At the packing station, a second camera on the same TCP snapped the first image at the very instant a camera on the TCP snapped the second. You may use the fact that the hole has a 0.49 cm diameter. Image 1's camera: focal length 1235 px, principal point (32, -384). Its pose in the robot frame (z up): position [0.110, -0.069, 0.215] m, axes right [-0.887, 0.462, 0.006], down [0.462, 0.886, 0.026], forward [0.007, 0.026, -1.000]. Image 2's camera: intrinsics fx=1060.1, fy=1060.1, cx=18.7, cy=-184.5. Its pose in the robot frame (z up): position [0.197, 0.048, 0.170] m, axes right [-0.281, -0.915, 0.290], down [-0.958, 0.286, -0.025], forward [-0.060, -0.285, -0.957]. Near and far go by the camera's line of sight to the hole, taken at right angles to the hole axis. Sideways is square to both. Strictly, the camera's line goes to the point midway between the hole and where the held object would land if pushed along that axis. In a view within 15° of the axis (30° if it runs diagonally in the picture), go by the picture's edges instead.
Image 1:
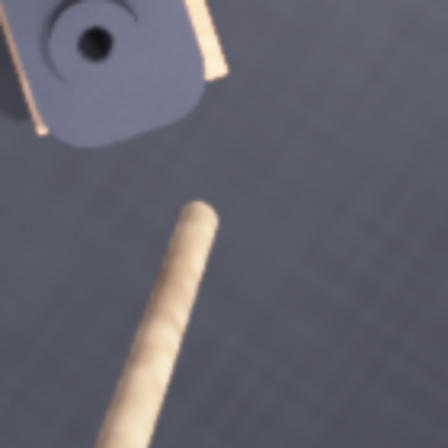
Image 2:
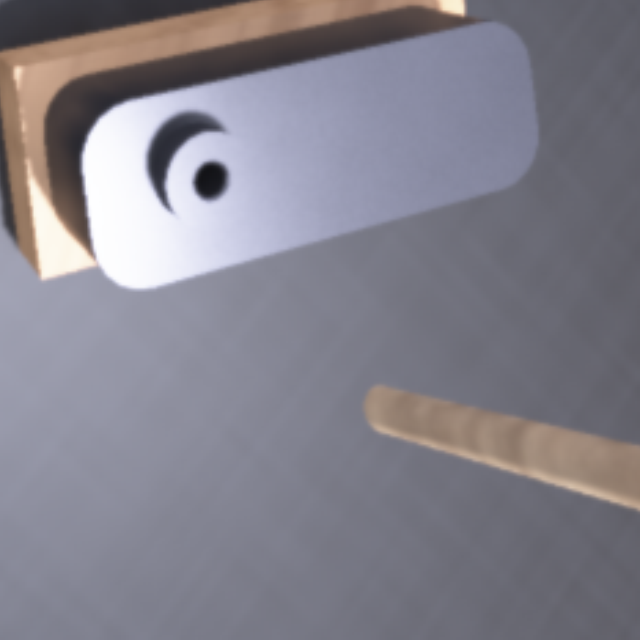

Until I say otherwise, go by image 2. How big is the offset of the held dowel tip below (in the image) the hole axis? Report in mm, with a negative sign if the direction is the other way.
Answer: 9.3
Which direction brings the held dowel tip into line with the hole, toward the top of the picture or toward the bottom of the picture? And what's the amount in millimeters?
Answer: 9.3 mm up
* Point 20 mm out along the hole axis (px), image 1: (104, 102)
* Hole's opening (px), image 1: (96, 45)
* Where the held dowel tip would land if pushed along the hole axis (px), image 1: (157, 63)
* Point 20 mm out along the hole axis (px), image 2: (287, 231)
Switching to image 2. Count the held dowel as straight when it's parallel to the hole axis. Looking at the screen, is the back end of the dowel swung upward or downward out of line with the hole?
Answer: upward
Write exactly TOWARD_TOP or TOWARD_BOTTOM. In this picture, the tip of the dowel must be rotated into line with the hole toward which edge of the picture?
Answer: TOWARD_TOP
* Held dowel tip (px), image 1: (199, 217)
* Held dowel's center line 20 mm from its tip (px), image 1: (162, 327)
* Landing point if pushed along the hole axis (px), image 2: (182, 245)
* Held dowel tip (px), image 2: (379, 408)
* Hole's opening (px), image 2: (211, 180)
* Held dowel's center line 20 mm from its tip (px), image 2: (525, 447)
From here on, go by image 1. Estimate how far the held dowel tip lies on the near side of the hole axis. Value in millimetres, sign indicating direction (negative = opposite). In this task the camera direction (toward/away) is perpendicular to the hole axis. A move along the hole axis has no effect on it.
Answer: -4.6
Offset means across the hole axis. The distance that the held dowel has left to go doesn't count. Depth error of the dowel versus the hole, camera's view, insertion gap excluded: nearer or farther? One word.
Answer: farther
